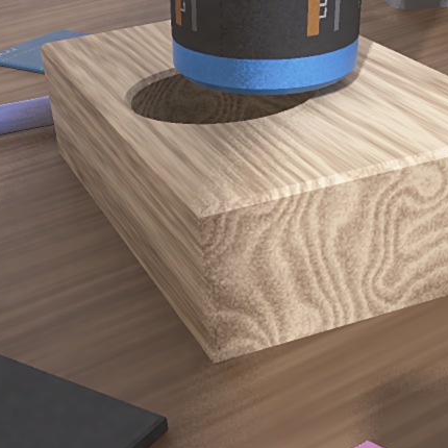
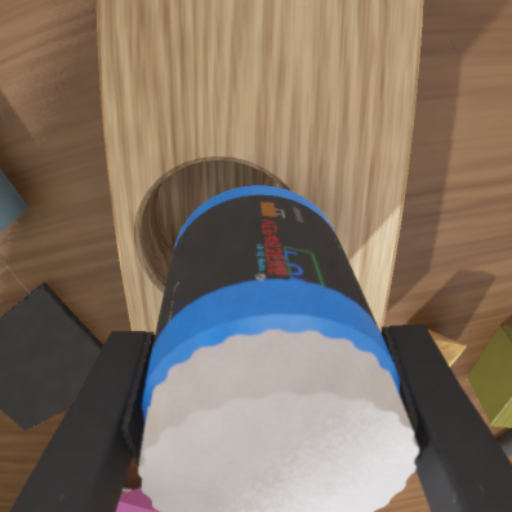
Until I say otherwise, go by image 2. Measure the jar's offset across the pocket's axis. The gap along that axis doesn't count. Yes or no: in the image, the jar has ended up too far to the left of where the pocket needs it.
No
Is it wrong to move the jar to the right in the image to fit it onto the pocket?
Yes
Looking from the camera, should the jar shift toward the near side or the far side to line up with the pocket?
Near side
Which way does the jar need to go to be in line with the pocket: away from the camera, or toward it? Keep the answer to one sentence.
It needs to go toward the camera.
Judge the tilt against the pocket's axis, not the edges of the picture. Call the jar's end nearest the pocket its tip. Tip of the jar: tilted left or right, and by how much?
Left by 4°
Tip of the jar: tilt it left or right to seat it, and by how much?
Right by 4°
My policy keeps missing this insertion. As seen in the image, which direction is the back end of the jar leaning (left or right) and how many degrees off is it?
Right, 4 degrees
